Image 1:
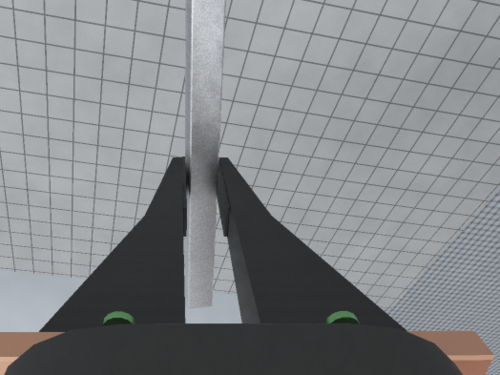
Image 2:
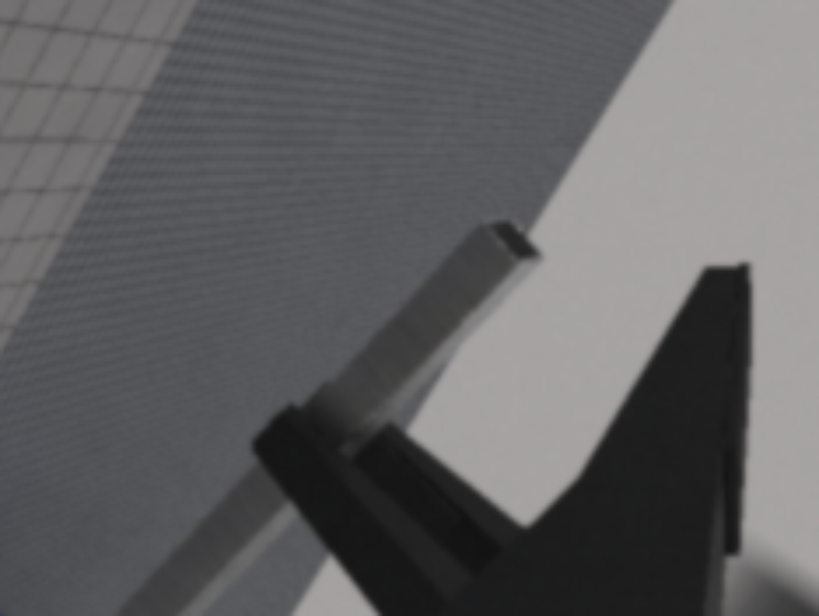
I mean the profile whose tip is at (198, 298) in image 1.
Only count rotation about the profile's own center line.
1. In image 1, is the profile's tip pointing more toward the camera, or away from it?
Away
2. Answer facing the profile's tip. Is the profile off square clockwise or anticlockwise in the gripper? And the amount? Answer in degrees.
9° clockwise
